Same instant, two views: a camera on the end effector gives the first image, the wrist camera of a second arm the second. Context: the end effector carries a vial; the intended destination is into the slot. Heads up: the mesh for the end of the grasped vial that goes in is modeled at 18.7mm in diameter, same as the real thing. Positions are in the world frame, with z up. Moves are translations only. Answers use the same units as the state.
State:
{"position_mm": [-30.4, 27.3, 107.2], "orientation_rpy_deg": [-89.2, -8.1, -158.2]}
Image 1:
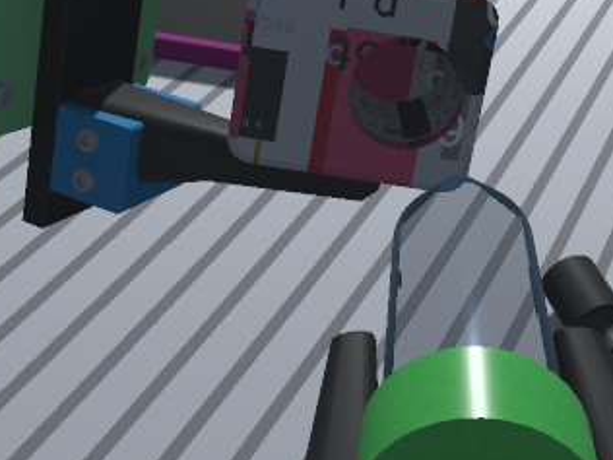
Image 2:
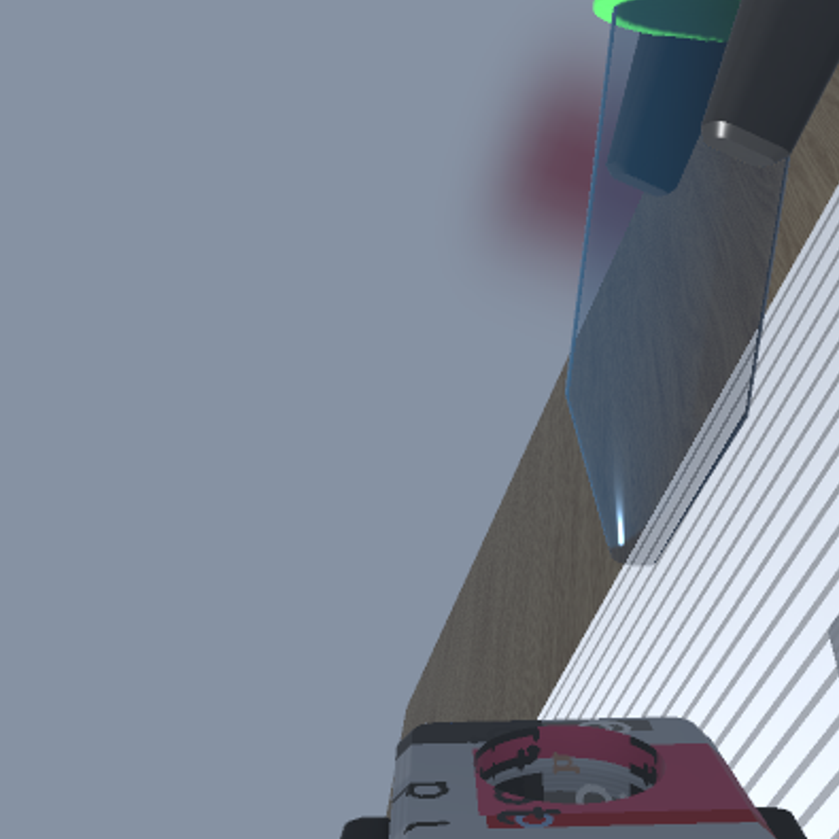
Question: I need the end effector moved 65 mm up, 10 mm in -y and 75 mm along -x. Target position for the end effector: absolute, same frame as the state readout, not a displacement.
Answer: [-105.4, 17.3, 172.2]
